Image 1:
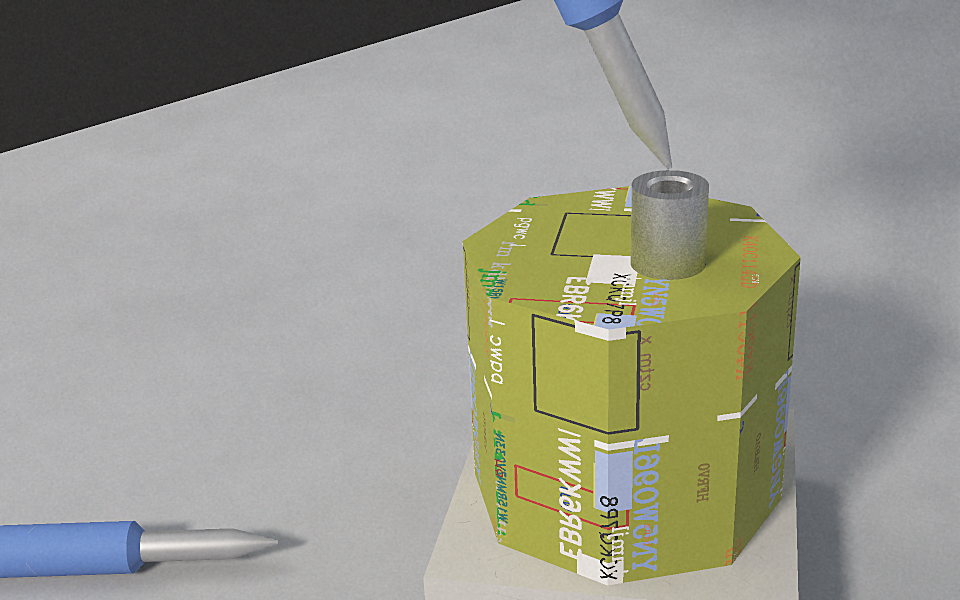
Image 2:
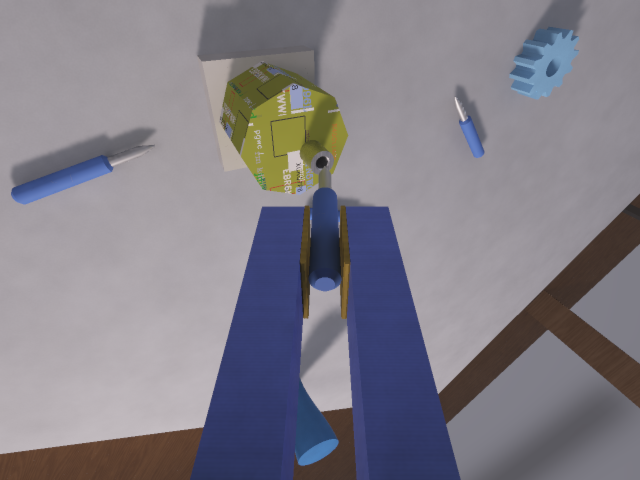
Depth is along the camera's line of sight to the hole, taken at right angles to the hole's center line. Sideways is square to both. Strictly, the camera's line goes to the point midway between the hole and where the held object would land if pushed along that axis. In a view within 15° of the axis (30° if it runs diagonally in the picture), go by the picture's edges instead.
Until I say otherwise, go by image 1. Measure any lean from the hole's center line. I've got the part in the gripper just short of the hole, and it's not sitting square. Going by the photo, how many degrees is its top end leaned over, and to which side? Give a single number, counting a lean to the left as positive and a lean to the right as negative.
25°
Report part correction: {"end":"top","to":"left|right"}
{"end":"top","to":"right"}
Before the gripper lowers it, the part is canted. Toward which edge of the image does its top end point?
Left
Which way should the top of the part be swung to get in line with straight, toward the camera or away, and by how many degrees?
Toward the camera, 3°
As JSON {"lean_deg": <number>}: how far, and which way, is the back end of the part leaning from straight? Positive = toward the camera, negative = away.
{"lean_deg": -3}
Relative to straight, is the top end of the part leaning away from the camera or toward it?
It leans 3 degrees away from the camera.
